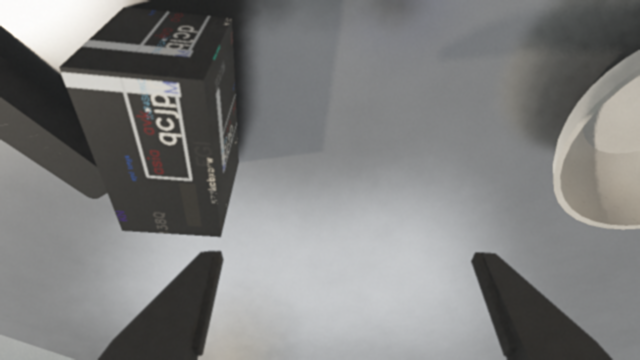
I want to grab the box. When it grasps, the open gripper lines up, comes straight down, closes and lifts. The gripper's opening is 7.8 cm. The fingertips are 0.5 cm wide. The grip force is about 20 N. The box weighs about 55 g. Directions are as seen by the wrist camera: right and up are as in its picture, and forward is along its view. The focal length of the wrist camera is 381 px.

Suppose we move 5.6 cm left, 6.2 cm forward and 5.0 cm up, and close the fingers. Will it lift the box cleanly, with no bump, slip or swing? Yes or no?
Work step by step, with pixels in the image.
Open fingertips: (138, 122) and (303, 124)
Their height above the table: 2.1 cm
Way in: a finger hits the box at (103, 167).
Answer: No
